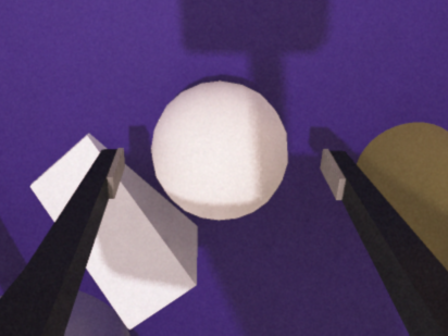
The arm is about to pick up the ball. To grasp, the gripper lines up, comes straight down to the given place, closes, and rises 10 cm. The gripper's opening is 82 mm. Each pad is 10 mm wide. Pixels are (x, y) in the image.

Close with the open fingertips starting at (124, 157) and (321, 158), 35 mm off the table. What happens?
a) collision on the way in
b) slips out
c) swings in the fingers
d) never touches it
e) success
e
